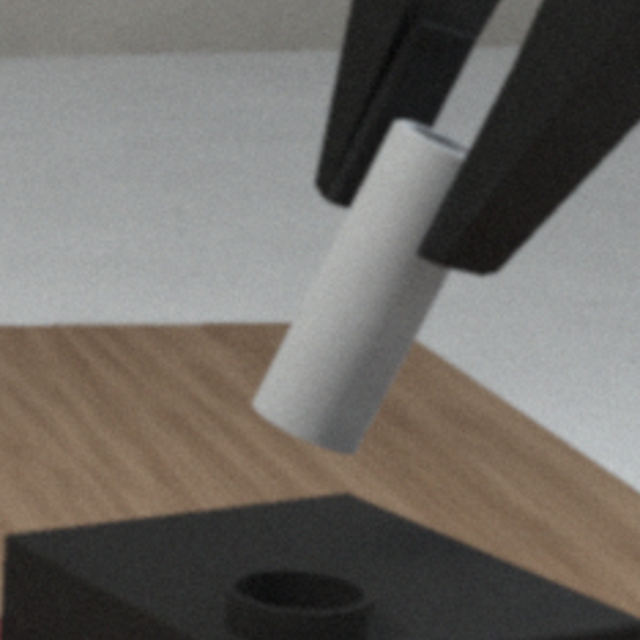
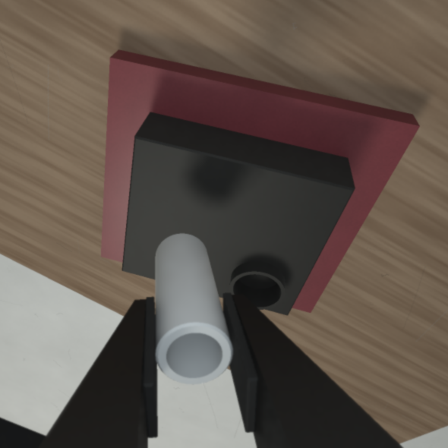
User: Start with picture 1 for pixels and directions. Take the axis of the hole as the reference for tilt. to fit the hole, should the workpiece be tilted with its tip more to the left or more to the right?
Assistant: right
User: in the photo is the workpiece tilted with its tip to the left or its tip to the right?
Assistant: left
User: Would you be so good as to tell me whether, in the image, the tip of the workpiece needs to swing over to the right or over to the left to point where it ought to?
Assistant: It needs to swing 22° over to the right.
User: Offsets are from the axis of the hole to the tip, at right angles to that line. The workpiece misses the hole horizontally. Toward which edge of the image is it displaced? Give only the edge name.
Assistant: left
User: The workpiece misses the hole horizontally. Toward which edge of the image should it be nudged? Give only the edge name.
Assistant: right
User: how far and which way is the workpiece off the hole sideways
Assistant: 1 mm left
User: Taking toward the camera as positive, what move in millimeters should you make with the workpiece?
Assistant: 42 mm
